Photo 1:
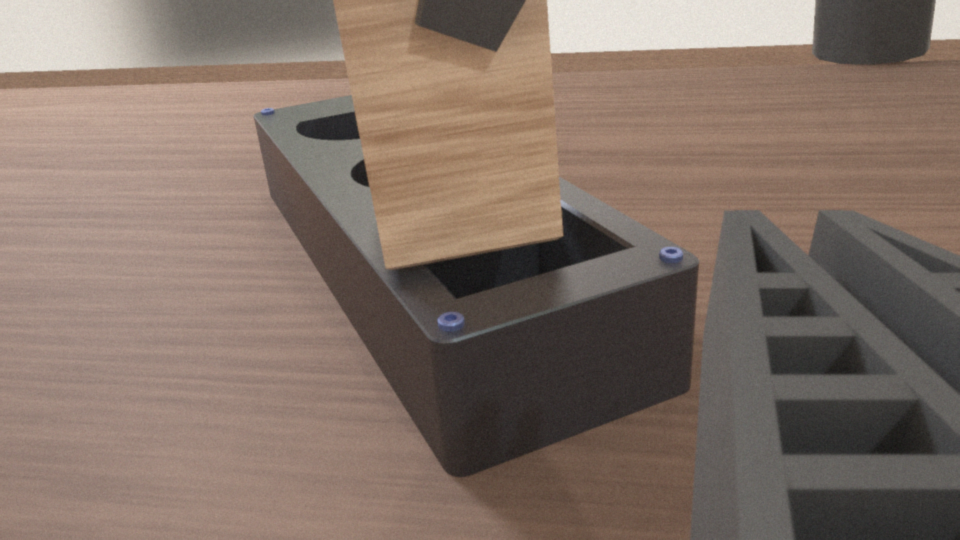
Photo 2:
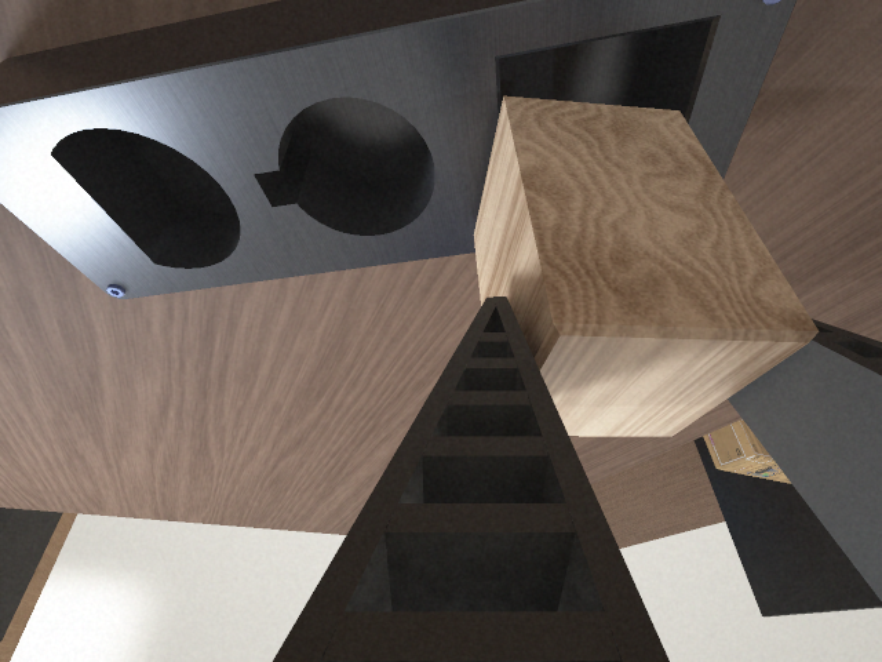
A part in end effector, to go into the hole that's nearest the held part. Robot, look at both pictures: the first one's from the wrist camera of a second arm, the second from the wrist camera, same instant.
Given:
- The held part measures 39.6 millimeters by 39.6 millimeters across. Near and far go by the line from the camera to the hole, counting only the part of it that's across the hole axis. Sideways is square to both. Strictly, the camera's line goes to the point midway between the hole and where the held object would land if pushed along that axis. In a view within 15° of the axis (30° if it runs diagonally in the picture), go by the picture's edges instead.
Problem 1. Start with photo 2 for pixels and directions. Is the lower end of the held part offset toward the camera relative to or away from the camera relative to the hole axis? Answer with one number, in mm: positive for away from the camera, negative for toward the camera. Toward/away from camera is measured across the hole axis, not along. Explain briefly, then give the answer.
Photo 2: tip at (562,178), hole at (592,139)
Photo 1: tip at (461,220), hole at (503,235)
Let g be the gap along the axis, d the offset away from photo 2's camera, and s the offset to the right in photo 2
s ≈ -9.4 mm
In photo 2 it looks 4.8 mm out along the axis: 0.57 g + 0.82 d + 0.06 s = 4.8
In photo 1 it looks 4.2 mm out along the axis: 0.91 g - 0.31 d - 0.29 s = 4.2
Solving: g = 3.1 mm, d = 4.4 mm
So: 4.4
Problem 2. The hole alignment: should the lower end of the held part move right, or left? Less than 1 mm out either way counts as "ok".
right
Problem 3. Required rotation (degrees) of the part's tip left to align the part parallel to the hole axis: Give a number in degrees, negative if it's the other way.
1
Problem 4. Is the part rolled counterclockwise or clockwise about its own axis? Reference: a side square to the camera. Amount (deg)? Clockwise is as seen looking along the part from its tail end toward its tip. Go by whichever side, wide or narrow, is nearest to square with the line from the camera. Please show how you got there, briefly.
Across its tip, its midline runs from (490,173) to (631,182)
Square to the camera, that would run from (493,205) to (639,147)
So it's rolled about 32° clockwise
So: clockwise, 32 degrees
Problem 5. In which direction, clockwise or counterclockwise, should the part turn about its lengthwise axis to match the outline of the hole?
counterclockwise
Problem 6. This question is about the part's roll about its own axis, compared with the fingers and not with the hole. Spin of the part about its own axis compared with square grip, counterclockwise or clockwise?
clockwise
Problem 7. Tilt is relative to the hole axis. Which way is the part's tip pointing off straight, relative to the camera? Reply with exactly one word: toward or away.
toward
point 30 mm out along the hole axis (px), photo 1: (495,112)
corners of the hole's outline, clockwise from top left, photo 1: (390,225), (538,188), (630,246), (457,296)
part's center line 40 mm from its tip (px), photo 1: (439,54)
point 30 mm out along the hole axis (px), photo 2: (626,218)
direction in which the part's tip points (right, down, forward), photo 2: [-0.03, -0.83, 0.56]
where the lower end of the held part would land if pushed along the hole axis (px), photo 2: (560,171)
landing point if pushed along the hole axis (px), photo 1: (462,232)
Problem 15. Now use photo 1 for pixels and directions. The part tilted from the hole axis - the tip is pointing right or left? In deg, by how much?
right, 2 degrees
